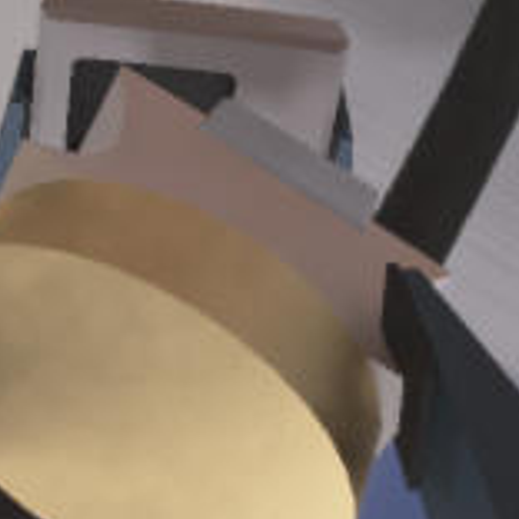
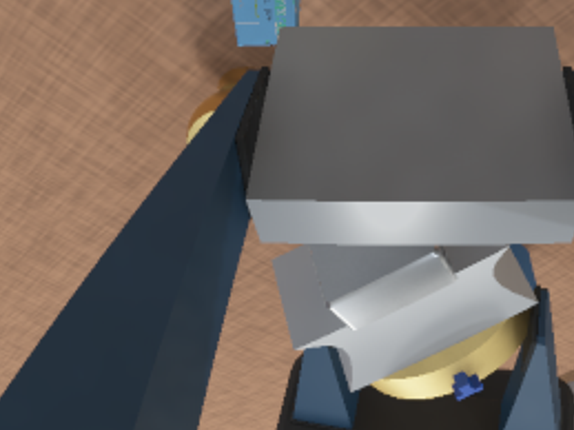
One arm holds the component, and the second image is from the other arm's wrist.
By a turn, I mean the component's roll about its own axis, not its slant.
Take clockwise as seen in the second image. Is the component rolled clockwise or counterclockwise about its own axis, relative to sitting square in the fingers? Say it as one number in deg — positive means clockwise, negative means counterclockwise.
-28.3
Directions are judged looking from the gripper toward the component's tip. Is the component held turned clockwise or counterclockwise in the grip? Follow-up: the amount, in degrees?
28.3° clockwise
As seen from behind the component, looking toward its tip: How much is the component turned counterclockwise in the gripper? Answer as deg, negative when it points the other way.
-28.3
